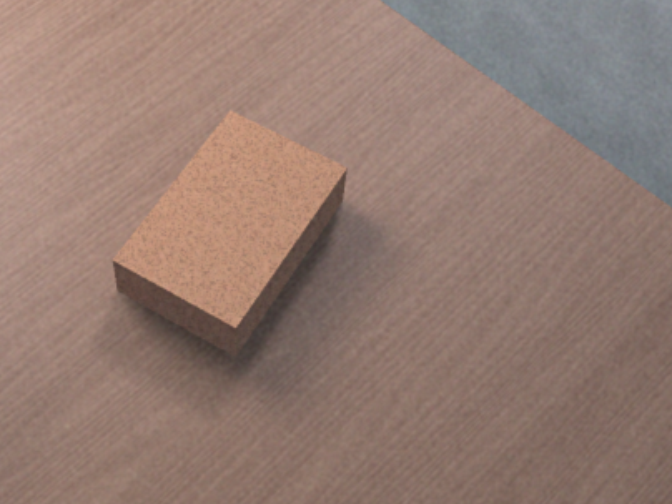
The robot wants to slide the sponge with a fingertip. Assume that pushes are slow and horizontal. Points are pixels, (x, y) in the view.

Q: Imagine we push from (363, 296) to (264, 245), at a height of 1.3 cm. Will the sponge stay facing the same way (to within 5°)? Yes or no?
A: Yes
